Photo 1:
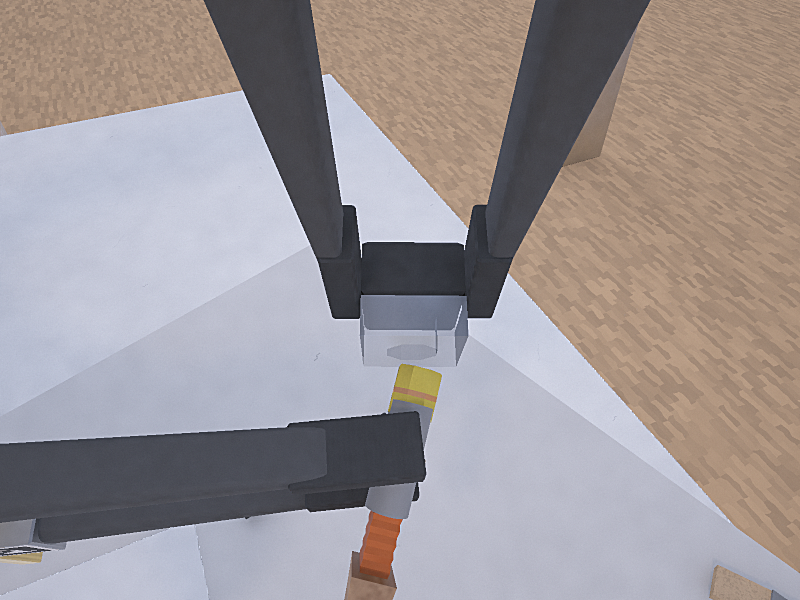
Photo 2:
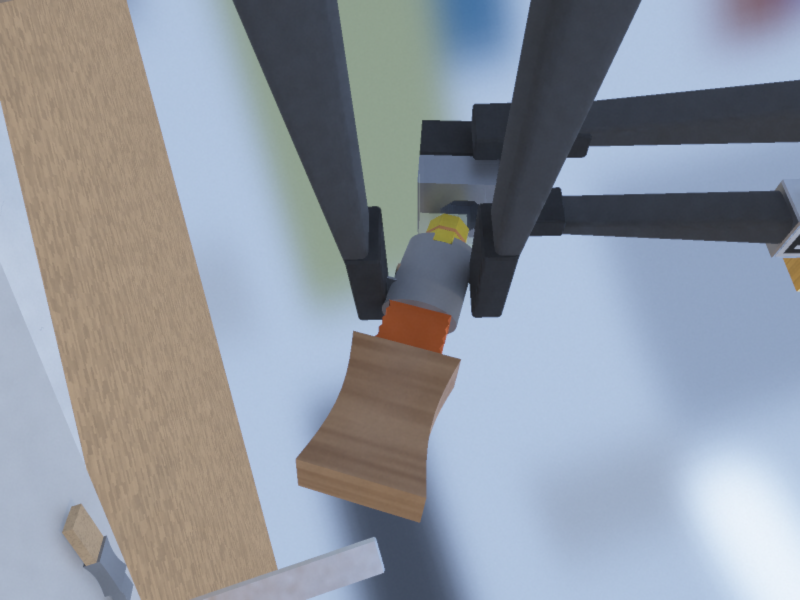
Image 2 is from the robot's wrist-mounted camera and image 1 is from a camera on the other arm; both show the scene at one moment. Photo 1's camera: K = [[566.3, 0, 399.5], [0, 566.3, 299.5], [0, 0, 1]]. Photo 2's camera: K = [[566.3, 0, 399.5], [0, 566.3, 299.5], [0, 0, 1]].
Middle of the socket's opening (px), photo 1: (411, 352)
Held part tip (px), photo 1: (420, 369)
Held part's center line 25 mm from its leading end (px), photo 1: (395, 473)
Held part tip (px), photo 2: (449, 230)
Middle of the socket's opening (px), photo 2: (462, 215)
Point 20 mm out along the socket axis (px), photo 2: (461, 278)
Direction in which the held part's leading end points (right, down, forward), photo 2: [0.26, -0.67, 0.69]
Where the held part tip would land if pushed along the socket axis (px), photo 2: (449, 220)
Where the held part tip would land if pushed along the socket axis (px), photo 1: (420, 356)
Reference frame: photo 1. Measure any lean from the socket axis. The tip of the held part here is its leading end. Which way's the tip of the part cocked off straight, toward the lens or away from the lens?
Toward
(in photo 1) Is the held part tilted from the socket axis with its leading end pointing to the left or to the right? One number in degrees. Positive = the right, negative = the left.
14.5
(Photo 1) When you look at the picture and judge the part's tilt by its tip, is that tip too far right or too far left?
The tip is too far right.
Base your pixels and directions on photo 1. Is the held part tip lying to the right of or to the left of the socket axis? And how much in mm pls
Right, 2.1 mm
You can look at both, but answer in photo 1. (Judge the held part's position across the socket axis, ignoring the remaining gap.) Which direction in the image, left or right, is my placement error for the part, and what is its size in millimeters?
Right, 2.1 mm
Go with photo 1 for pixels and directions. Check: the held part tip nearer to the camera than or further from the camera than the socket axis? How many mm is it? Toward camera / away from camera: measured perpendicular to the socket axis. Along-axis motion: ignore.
Further, 3.6 mm
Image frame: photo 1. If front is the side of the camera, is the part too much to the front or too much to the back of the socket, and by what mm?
Too much to the back, 3.6 mm.
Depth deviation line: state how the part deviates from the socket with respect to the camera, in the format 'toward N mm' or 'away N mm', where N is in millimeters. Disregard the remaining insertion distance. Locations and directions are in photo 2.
away 2.1 mm
